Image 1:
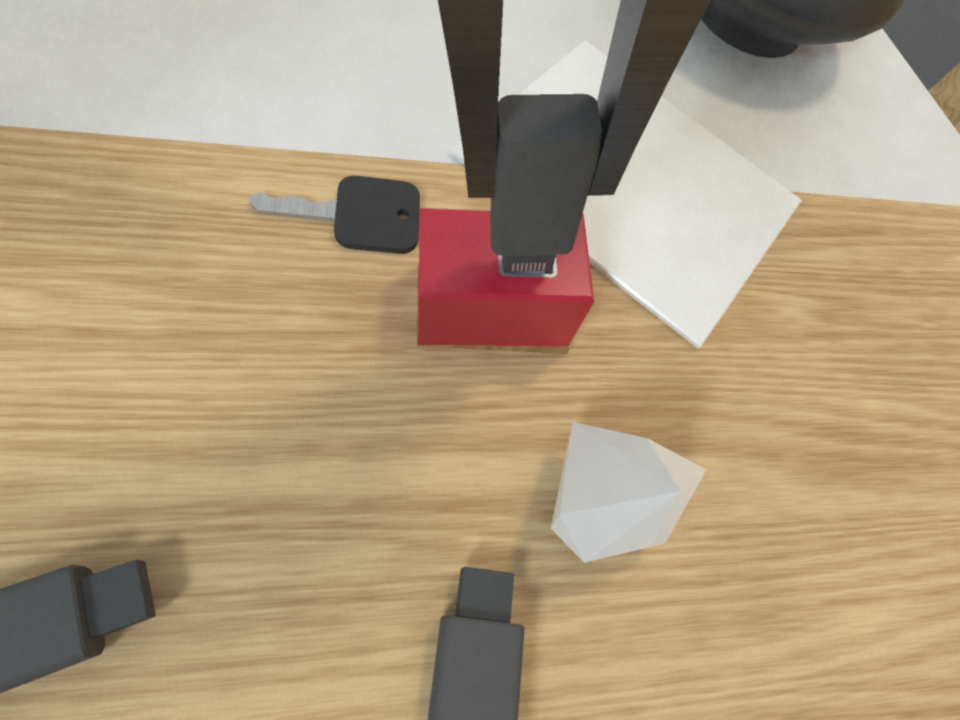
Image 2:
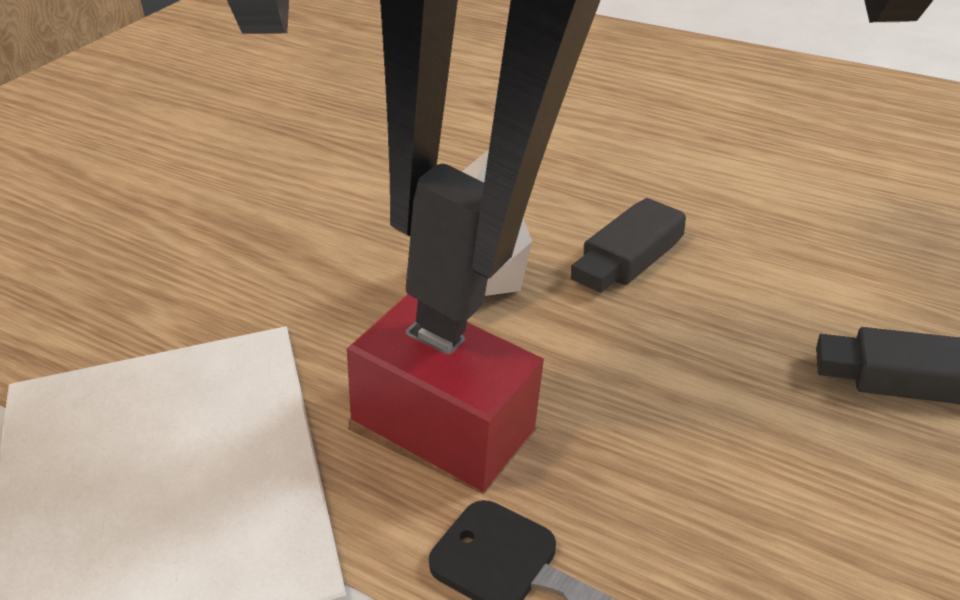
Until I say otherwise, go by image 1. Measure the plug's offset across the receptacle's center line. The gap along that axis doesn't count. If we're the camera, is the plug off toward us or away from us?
toward us
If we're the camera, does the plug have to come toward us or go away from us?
away from us
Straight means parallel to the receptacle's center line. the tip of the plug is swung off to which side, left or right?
right
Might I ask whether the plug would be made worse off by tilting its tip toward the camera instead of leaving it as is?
No
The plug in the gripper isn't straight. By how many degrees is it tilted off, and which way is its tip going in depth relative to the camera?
2°, tip away from the camera
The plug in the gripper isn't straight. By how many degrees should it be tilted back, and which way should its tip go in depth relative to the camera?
2°, tip toward the camera
